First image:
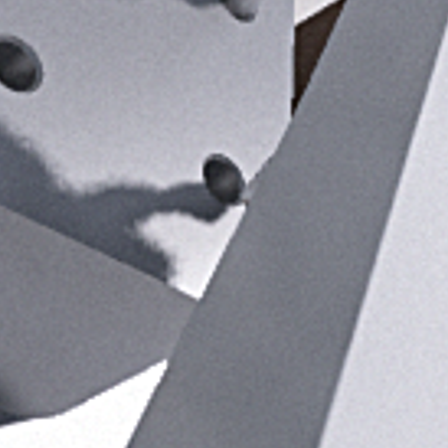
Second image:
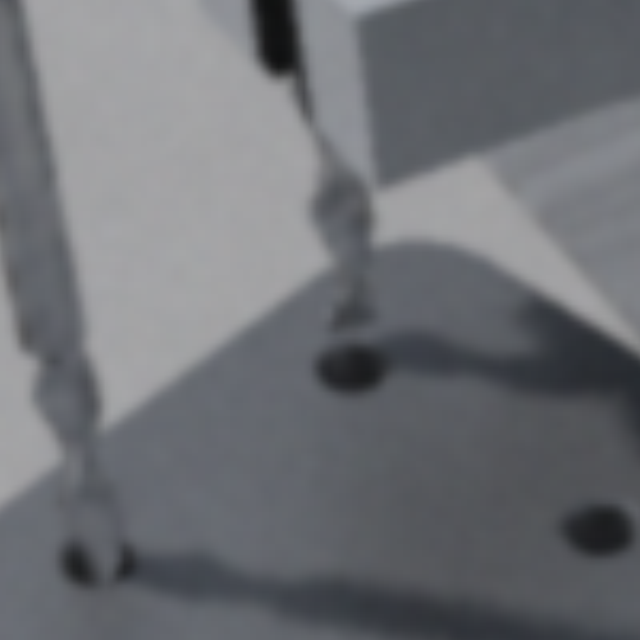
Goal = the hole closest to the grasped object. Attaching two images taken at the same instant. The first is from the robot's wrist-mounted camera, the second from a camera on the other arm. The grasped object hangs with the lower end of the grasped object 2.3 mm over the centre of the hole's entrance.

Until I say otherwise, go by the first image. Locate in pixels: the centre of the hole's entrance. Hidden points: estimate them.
(224, 180)
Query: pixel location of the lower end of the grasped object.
(252, 192)
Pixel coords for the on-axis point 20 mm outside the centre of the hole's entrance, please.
(380, 90)
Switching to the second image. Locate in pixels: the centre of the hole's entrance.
(354, 365)
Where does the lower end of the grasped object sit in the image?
(354, 318)
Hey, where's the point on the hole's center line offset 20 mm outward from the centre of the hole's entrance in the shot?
(325, 156)
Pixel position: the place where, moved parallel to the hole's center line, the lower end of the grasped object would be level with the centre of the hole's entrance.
(357, 341)
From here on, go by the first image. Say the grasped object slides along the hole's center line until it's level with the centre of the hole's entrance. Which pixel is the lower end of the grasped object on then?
(235, 202)
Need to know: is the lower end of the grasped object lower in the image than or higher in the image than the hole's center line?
lower
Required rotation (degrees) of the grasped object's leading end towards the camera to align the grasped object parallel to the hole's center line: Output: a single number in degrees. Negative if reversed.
0
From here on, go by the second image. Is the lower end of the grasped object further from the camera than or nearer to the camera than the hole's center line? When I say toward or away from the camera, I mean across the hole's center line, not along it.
further
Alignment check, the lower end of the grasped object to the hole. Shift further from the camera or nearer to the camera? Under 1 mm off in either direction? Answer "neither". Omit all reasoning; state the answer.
nearer
